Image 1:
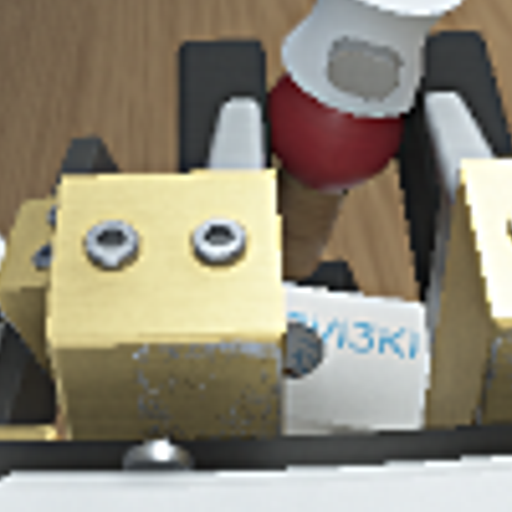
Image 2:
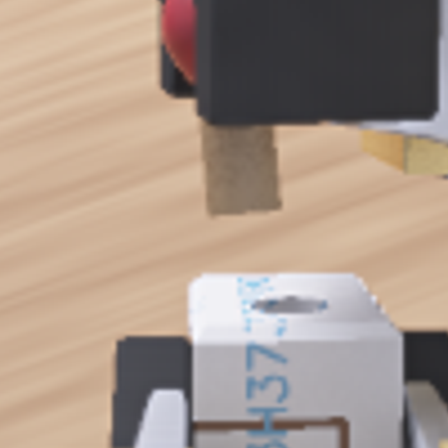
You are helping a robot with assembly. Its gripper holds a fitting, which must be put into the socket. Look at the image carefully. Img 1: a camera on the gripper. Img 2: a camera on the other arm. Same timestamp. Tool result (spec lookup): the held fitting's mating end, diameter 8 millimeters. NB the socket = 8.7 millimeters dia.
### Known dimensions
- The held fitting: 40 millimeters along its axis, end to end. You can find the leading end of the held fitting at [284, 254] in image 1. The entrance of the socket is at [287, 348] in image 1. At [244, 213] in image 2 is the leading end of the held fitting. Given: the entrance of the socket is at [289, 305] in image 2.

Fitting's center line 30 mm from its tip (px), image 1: [360, 49]
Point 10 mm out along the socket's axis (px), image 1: [296, 294]
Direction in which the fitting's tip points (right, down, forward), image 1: [-0.22, 0.80, 0.56]
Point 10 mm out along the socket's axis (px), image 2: [289, 216]
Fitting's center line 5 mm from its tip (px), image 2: [240, 167]
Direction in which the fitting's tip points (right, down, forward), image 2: [0.09, 1.00, 0.04]
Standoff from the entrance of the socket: 10.7 mm
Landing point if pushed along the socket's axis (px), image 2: [246, 310]
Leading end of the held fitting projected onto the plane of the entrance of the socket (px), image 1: [275, 313]
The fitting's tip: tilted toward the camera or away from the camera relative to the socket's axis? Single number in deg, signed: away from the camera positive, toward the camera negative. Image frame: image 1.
-3.6
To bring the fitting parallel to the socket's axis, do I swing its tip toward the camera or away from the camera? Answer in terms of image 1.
Away
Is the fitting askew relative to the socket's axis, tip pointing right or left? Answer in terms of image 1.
Left
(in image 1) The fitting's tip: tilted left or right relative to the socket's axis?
Left
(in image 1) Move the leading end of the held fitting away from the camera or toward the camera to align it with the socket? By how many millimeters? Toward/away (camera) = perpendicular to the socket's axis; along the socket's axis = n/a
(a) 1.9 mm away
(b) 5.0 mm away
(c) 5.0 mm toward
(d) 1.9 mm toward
c
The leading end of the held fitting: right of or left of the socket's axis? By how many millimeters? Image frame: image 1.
Left, 2.0 mm
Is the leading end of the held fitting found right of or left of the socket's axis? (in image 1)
Left
